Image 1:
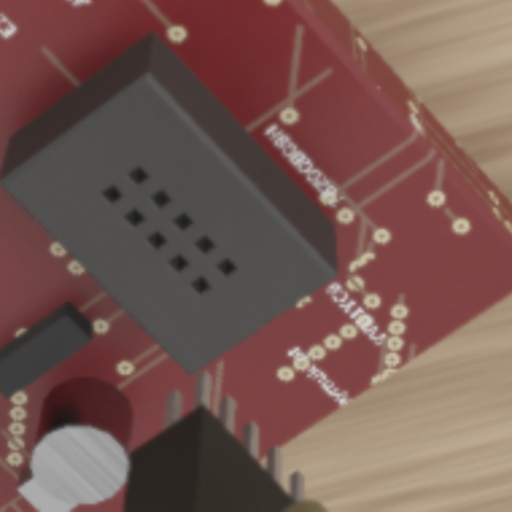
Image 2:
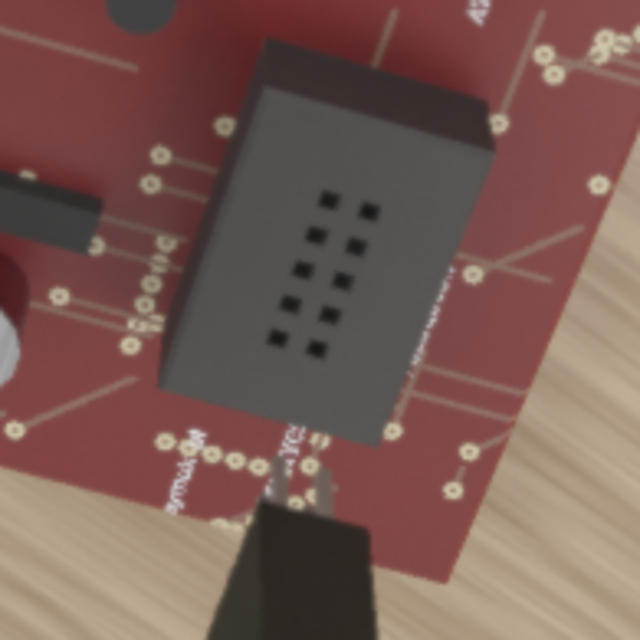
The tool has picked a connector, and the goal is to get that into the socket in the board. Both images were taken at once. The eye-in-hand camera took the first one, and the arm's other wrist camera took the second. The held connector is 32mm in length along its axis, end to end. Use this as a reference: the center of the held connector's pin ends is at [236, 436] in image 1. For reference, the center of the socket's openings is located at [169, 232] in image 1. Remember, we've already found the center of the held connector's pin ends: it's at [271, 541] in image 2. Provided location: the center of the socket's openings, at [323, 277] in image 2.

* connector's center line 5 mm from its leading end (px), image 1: [234, 486]
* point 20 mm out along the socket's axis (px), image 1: [153, 412]
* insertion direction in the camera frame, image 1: [0.00, -0.33, 0.94]
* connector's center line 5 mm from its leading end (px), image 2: [272, 602]
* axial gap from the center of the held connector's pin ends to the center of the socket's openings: 13.9 mm
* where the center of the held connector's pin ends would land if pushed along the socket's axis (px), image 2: [273, 389]
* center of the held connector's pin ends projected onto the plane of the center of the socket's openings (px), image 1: [239, 311]
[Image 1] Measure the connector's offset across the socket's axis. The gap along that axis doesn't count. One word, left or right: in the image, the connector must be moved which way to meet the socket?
left
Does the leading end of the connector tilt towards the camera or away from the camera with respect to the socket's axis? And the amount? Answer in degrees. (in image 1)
away, 2°
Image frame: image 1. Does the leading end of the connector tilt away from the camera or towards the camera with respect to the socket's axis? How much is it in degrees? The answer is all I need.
away, 2°
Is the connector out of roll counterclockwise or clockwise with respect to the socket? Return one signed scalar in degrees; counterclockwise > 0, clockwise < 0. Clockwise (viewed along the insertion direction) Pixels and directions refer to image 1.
-1
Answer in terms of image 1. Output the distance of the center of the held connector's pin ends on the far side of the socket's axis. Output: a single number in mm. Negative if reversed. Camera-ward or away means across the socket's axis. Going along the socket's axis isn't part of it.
6.6
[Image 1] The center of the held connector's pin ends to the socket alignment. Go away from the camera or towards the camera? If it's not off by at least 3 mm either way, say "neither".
towards
